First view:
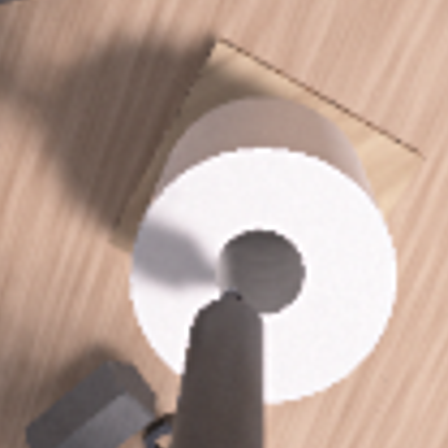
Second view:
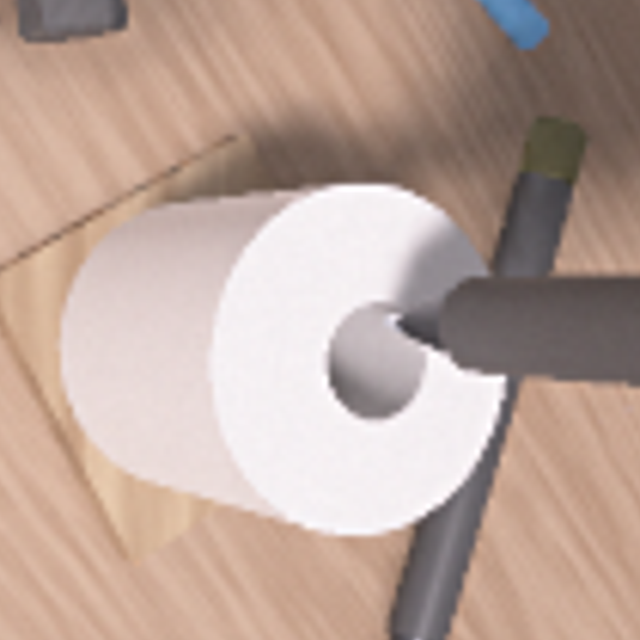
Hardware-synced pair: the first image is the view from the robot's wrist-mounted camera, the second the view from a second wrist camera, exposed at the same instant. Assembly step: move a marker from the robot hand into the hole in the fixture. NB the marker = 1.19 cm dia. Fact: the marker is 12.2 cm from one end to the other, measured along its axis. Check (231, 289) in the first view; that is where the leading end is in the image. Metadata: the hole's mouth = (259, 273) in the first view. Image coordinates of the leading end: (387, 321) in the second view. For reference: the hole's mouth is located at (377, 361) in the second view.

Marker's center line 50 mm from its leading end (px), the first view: (219, 421)
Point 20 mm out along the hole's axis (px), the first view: (259, 315)
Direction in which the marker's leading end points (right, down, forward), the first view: [-0.01, -0.31, 0.95]
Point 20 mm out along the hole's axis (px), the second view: (465, 369)
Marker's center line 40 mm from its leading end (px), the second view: (585, 328)
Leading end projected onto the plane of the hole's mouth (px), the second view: (380, 321)
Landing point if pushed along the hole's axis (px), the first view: (232, 286)
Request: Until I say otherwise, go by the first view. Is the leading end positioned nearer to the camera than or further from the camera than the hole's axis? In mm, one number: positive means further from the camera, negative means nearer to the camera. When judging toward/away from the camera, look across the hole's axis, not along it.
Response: 2.7
